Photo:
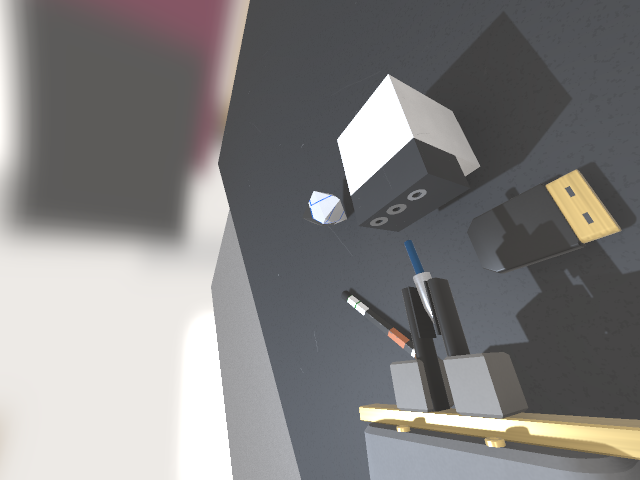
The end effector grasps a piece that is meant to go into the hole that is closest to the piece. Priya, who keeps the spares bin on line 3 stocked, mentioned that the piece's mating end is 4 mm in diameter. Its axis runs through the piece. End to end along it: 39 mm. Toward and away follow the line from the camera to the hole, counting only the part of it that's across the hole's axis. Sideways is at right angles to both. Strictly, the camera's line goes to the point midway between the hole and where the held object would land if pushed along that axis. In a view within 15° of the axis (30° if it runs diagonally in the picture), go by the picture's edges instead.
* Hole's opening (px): [396, 209]
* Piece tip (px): [407, 241]
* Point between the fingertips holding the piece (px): [423, 285]
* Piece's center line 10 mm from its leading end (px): [414, 259]
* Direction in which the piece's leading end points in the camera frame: [-0.19, -0.87, 0.46]
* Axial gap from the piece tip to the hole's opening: 1.81 cm
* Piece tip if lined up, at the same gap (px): [406, 240]
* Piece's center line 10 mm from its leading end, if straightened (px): [413, 260]
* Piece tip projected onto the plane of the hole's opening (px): [397, 209]
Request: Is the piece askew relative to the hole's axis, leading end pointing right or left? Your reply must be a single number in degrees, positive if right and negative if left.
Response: -3.5
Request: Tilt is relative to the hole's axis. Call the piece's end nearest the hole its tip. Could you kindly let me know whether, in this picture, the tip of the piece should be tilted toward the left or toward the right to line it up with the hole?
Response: The tip should be tilted toward the right.
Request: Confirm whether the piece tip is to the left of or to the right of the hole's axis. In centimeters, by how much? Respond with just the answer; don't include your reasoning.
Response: Right, 0.04 cm
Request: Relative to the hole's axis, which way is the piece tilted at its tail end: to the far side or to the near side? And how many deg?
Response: Near side, 2.9°
